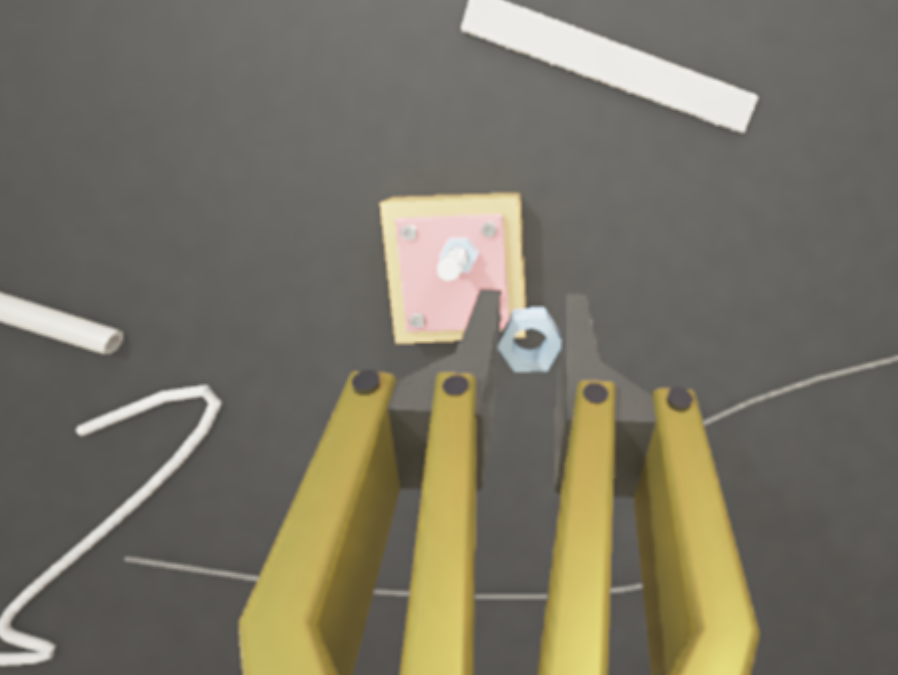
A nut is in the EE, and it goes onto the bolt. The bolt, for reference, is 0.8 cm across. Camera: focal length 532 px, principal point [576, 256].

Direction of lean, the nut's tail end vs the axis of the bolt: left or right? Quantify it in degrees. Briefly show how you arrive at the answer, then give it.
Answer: Leading end at [529, 333]
10 mm back along its center line: [530, 351]
If it were straight, that would be at [528, 349]
The difference has a component of 2.5 px right
At about 4.53 px/mm, that's 2.5 / 4.53 = 0.6 mm
Its tail end leans asin(0.6 / 10) = 3° that way, so its leading end points left
Final answer: right, 3 deg
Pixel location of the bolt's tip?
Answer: [448, 270]
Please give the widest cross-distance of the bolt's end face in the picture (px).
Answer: 22 px
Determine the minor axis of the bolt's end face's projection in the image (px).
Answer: 21 px
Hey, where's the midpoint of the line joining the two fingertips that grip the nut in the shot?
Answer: [530, 330]
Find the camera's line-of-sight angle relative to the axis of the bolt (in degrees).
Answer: 17 deg
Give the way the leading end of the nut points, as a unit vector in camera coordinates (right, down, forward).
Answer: [-0.11, -0.24, 0.96]
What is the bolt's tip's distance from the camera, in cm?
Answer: 19.5 cm
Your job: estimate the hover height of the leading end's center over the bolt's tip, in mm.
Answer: 65.9 mm
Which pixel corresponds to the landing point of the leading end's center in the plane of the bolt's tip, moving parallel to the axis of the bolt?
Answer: [534, 268]
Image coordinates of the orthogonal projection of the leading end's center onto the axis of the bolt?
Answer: [399, 336]
